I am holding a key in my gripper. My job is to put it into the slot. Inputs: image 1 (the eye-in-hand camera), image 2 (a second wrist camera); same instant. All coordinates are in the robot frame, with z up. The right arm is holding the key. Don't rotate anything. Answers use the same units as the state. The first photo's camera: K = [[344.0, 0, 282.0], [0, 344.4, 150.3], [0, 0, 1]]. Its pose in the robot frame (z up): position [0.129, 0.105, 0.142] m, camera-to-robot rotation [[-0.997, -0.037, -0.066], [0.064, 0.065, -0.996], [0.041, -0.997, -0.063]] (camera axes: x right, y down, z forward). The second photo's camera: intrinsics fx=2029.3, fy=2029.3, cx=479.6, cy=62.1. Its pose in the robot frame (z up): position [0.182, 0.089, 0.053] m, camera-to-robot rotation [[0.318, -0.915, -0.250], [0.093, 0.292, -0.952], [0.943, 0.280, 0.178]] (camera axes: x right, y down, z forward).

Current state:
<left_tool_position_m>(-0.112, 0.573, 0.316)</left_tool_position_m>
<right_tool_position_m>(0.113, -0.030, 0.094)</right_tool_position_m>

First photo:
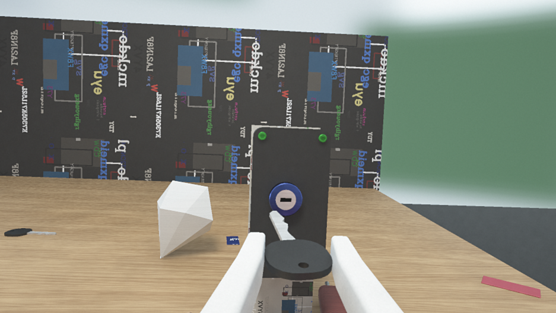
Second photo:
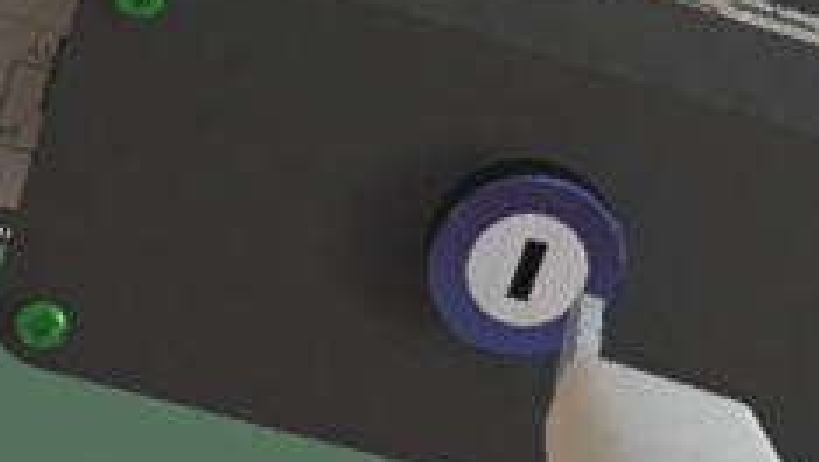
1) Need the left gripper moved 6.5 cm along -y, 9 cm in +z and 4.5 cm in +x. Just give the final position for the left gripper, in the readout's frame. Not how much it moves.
(-0.067, 0.508, 0.406)
